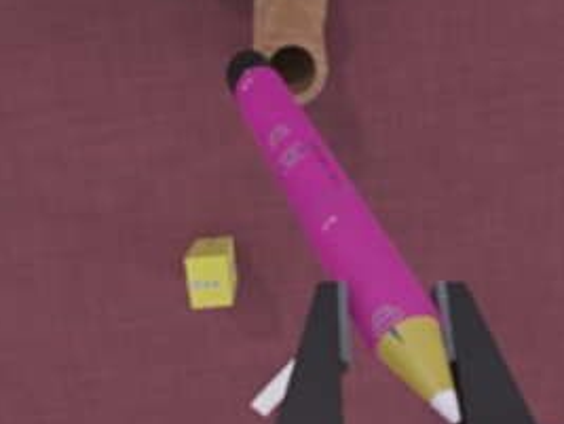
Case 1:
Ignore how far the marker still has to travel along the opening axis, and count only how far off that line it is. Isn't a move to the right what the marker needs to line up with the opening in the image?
Yes
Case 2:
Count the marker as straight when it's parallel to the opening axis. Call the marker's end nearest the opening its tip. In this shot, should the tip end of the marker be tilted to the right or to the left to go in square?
It should be tilted to the right.
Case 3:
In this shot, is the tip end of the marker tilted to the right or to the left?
It's tilted to the left.
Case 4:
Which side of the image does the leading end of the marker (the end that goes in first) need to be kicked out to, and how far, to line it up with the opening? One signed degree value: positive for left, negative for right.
-16°
